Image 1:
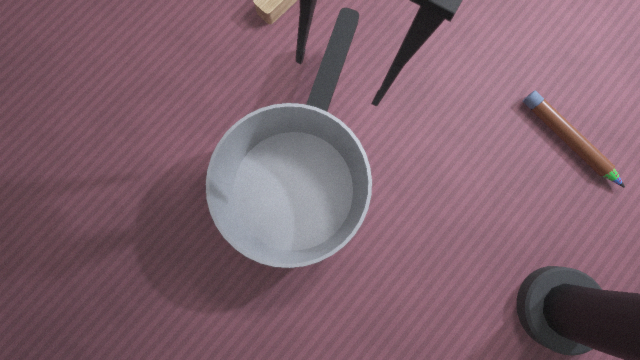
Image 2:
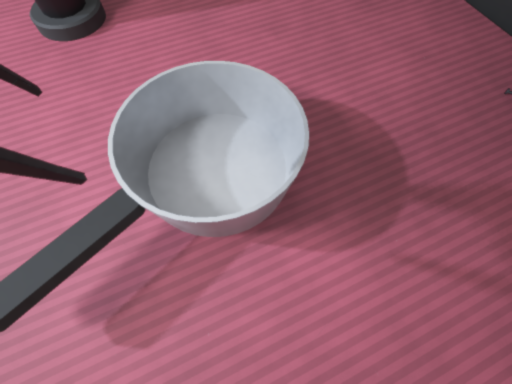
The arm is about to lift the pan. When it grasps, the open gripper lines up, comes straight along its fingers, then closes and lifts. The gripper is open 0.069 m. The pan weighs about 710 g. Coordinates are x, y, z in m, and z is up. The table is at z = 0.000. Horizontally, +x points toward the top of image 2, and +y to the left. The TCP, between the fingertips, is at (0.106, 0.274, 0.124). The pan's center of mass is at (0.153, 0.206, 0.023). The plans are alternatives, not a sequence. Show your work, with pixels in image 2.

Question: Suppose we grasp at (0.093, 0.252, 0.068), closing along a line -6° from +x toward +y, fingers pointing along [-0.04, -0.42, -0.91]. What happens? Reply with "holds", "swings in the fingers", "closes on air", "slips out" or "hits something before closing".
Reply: Open fingertips: (116, 244) and (144, 157)
Their height above the table: 0.068 m
Way in: clear.
Between the pads: nothing. They close 0.005 m short of it.
Answer: closes on air

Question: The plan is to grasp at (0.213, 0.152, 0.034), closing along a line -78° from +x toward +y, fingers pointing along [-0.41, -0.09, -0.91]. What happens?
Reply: Open fingertips: (233, 109) and (301, 99)
Their height above the table: 0.034 m
Way in: clear.
The fingers overlap it by 0.033 m from their tips.
Width at the pads: 0.014 m
Once gripped, the pads press on it about 20° from head-on.
Weight: about 710 g
Center of mass: (210, 160)
That's more twist than the pads can resist.
Answer: It swings in the fingers, since they grip too far from its center of mass.
